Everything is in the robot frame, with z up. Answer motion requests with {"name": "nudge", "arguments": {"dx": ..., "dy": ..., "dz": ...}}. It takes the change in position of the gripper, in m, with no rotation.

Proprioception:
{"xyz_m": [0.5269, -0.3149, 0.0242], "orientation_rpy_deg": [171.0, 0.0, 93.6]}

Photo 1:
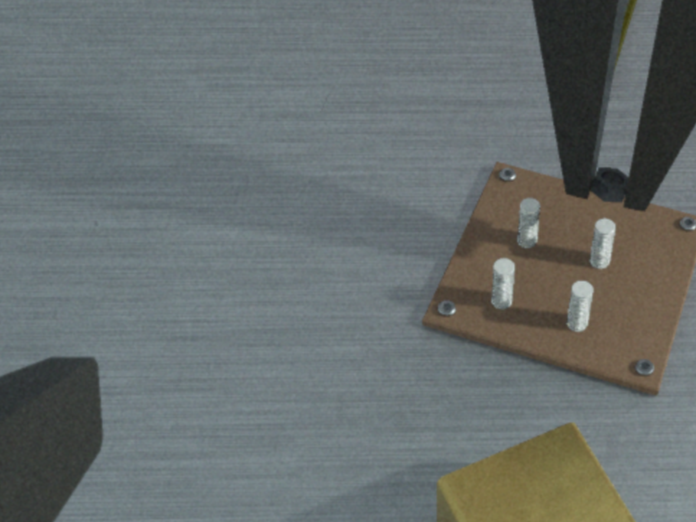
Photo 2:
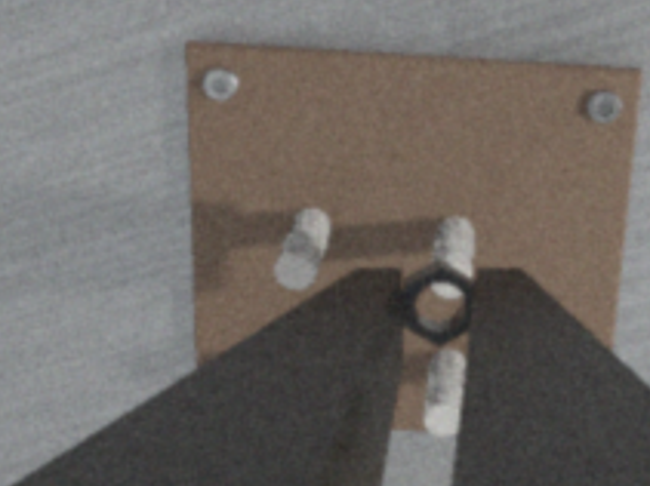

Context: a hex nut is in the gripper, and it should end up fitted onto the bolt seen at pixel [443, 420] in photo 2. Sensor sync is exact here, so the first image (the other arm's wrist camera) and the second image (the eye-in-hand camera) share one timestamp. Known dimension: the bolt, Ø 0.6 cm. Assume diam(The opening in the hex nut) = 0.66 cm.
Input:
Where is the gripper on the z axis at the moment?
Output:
0.0242
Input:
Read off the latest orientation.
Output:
[171.0, 0.0, 93.6]
